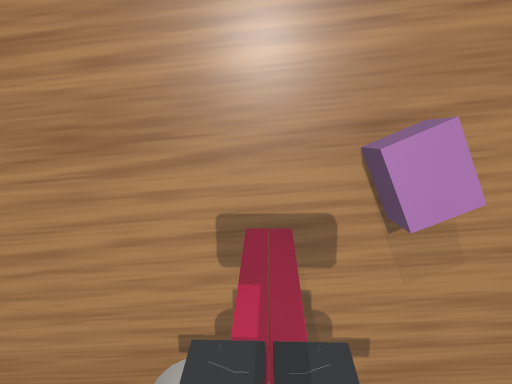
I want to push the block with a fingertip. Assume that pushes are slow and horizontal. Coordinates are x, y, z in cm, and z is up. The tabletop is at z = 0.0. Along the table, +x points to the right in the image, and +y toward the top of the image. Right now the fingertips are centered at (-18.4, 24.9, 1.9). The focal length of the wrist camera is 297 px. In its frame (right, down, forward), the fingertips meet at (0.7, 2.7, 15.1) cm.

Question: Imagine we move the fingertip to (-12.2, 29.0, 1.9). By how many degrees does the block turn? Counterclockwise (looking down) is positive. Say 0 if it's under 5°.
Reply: -23

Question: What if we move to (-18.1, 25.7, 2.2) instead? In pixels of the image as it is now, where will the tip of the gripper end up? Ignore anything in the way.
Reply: (274, 232)

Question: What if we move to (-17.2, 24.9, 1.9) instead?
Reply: (292, 246)

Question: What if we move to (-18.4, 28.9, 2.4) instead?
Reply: (269, 168)

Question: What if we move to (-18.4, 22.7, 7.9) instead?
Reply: (268, 376)

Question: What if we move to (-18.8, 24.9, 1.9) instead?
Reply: (259, 245)

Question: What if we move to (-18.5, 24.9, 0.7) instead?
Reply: (266, 238)
